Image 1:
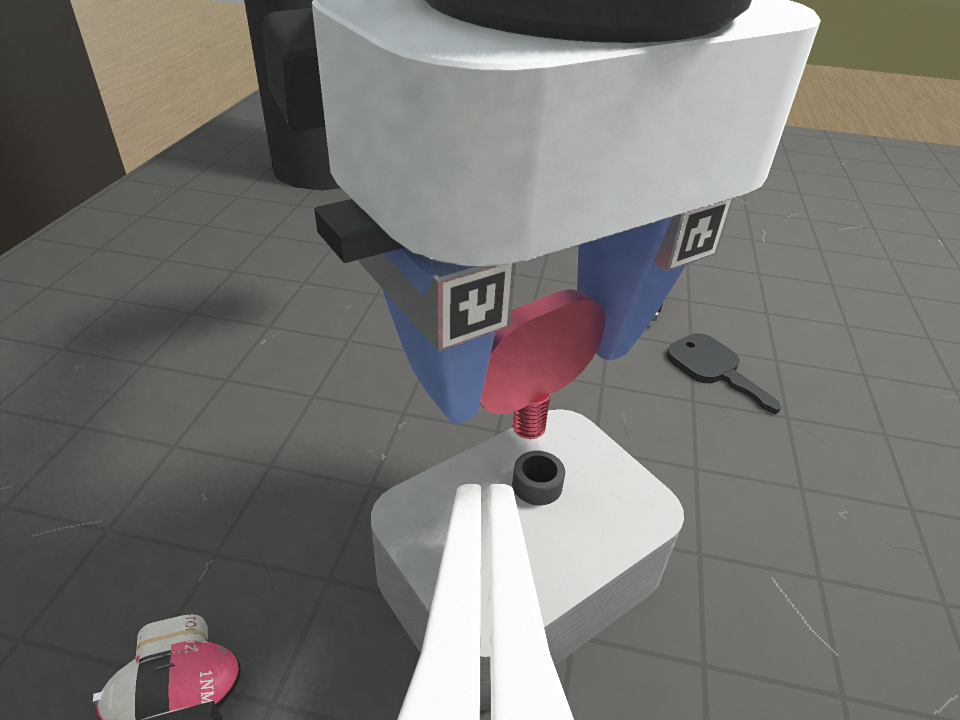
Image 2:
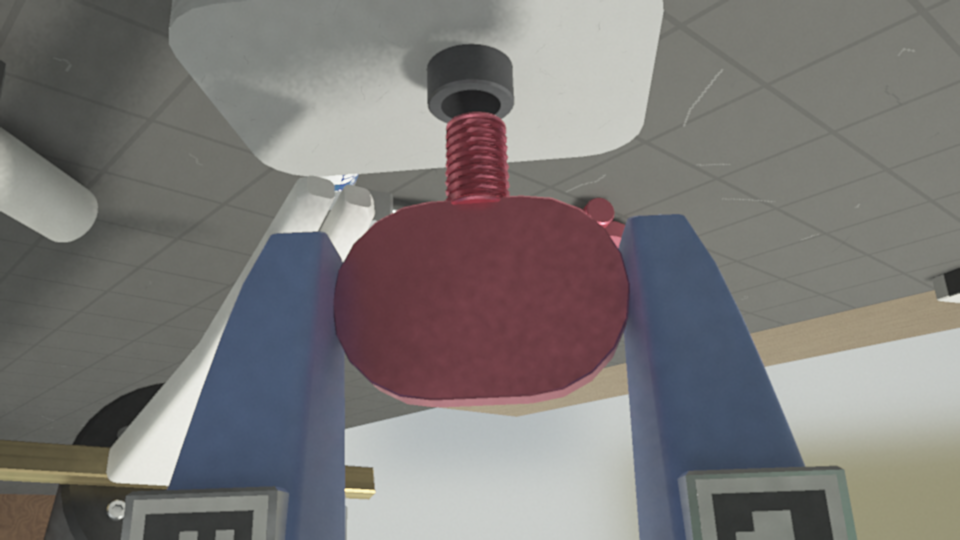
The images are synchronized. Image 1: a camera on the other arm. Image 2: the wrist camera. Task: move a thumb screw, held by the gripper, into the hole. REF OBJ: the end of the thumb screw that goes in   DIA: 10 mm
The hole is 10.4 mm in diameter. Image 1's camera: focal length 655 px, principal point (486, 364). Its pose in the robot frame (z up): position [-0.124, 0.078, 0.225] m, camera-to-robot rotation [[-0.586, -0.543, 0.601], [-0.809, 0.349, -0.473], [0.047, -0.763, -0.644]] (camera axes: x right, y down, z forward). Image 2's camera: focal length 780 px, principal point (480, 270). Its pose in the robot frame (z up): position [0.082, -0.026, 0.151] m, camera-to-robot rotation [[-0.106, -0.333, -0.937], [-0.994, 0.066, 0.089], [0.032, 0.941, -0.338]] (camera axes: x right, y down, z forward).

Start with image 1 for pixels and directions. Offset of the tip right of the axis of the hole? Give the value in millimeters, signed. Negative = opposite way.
-4.8
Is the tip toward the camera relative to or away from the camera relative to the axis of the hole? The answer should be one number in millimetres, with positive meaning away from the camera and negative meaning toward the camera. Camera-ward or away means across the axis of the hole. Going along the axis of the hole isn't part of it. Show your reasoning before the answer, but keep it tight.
Image 1: tip at (528, 427), hole at (539, 468)
Image 2: tip at (475, 127), hole at (471, 106)
Let g be the gap along the axis, d the offset away from image 1's camera, and s the offset to the right in image 1
s ≈ -4.8 mm
In image 1 it looks 11.2 mm out along the axis: 0.66 g + 0.75 d + 0.01 s = 11.2
In image 2 it looks 3.3 mm out along the axis: 0.85 g - 0.41 d + 0.33 s = 3.3
Solving: g = 9.1 mm, d = 7.0 mm
Answer: 7.0
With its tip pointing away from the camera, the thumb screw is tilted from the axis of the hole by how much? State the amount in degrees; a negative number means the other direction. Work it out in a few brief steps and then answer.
Tip at (528, 427)
30 mm back along its center line: (538, 348)
If it were straight, that would be at (538, 347)
The difference has a component of 0.3 px toward the camera
At about 2.36 px/mm, that's 0.3 / 2.36 = 0.1 mm
Its rear end leans asin(0.1 / 30) = 0° that way
Answer: 0
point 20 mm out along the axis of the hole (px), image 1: (547, 420)
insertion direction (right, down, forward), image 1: [-0.05, 0.76, 0.64]
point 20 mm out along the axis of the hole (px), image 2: (474, 212)
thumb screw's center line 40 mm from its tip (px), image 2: (482, 376)
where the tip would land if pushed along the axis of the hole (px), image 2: (474, 78)
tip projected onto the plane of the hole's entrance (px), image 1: (526, 448)
